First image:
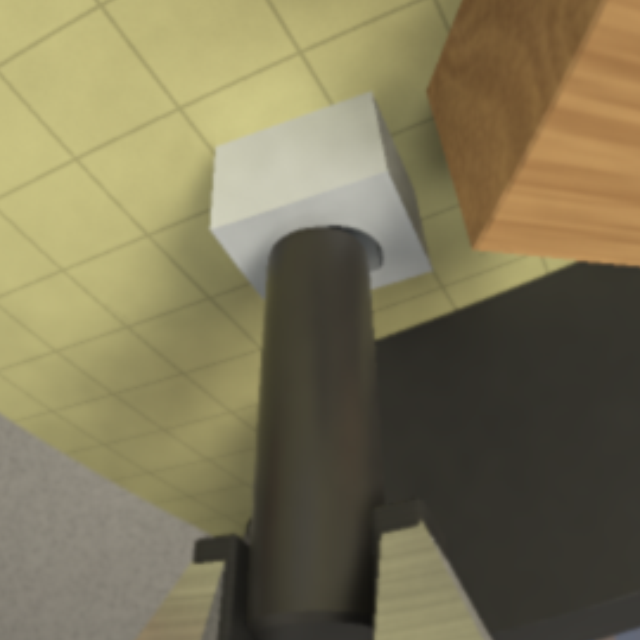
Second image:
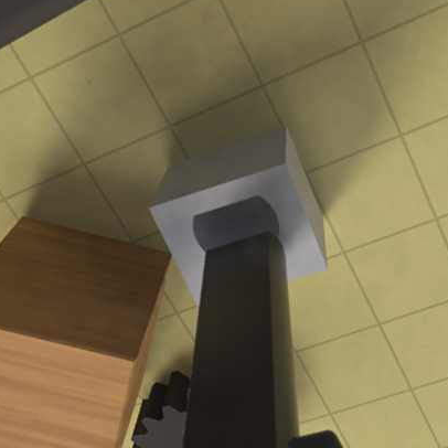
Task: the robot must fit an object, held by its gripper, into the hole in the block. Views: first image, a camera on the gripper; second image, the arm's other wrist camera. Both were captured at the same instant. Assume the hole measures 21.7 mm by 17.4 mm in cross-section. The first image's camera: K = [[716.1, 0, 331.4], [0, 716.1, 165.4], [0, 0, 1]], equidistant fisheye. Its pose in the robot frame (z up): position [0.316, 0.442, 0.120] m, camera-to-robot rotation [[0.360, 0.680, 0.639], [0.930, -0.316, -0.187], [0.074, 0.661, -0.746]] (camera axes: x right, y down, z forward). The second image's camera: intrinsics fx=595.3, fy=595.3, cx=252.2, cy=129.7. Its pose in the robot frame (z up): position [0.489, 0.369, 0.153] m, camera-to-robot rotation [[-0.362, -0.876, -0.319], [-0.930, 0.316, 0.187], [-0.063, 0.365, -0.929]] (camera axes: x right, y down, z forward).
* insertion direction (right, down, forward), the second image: [0.06, -0.36, 0.93]
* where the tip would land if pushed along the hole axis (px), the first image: [317, 244]
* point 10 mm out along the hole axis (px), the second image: [231, 249]
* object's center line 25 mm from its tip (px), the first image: [318, 363]
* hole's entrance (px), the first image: [330, 262]
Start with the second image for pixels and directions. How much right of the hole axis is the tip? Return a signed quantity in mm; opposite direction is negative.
3.4
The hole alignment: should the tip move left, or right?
left
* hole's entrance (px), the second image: [235, 227]
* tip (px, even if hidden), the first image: [318, 259]
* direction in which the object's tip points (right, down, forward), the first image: [-0.01, -0.62, 0.79]
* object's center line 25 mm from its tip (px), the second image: [243, 329]
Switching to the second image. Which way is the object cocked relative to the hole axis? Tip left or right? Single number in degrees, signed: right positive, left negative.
-4
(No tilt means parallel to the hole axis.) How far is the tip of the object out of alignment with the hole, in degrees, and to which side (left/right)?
4 degrees, left
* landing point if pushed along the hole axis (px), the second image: [246, 247]
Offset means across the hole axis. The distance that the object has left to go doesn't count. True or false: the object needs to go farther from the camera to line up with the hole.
False
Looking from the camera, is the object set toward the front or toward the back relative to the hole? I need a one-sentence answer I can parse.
It is set toward the back.
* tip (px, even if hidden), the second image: [245, 255]
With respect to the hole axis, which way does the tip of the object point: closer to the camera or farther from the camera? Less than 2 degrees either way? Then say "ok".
closer
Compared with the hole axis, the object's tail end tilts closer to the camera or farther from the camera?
farther
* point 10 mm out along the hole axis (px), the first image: [334, 300]
